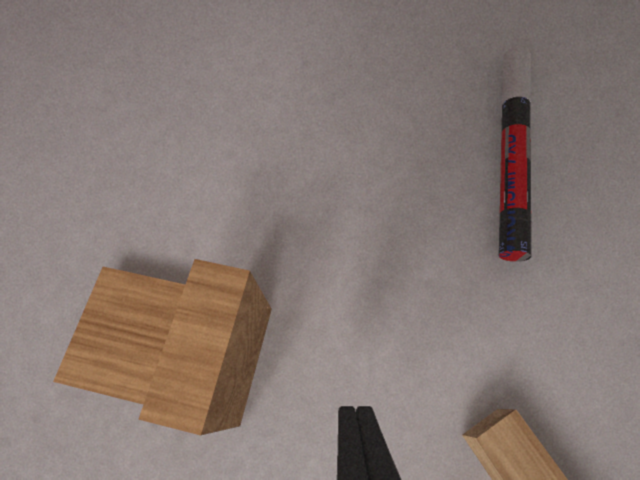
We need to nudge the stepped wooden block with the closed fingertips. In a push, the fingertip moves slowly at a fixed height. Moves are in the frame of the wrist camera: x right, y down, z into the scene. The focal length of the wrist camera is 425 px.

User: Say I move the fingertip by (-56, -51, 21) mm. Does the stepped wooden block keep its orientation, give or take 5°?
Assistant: No.

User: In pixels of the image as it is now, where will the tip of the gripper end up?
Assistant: (215, 279)

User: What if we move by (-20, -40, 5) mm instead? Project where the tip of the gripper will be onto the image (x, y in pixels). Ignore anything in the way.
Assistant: (300, 312)

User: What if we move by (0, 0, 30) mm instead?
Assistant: (349, 395)

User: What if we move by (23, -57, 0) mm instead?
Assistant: (420, 267)

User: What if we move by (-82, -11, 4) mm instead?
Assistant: (132, 392)
